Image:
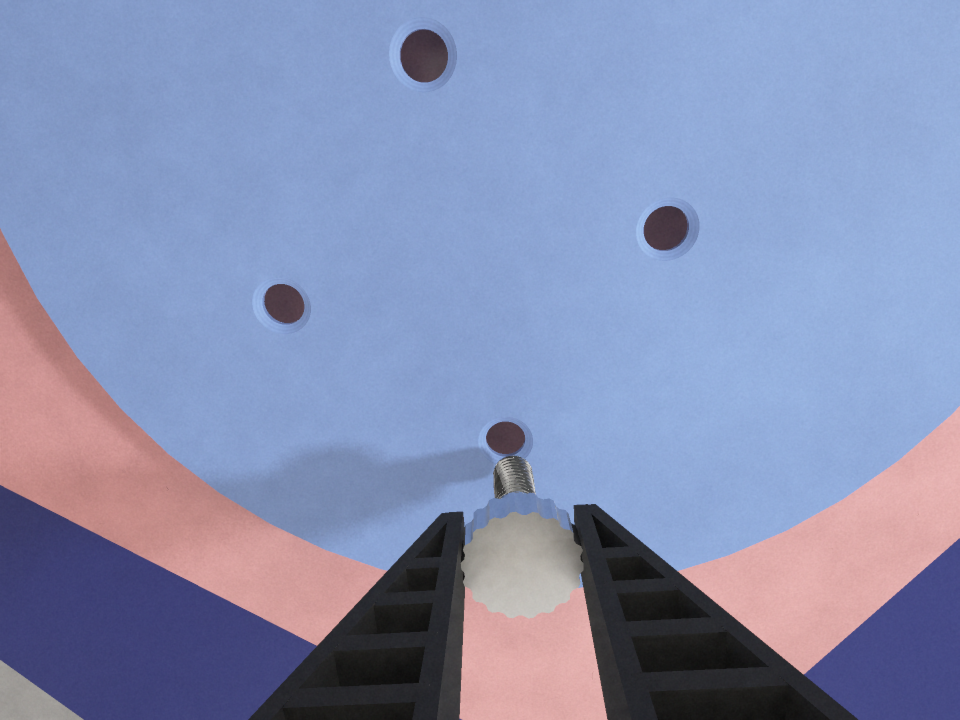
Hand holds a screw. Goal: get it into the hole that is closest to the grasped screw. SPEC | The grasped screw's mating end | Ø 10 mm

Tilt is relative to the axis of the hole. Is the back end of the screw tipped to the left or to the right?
right
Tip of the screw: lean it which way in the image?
Right
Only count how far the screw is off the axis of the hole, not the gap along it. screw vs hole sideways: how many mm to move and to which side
1.6 mm, left
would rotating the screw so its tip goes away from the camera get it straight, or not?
no
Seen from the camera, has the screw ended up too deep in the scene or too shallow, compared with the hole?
Too deep
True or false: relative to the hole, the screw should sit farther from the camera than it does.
False
